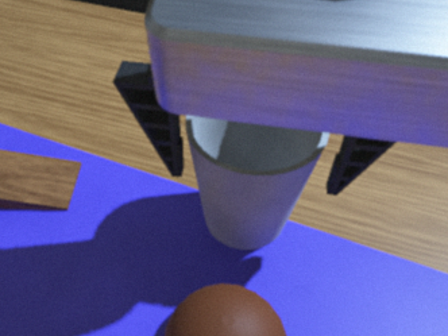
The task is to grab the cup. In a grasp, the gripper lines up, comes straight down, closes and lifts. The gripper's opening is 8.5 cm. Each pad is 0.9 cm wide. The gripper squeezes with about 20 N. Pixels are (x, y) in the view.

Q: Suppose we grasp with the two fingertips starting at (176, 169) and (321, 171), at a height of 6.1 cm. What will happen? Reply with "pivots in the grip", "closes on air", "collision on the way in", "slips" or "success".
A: success
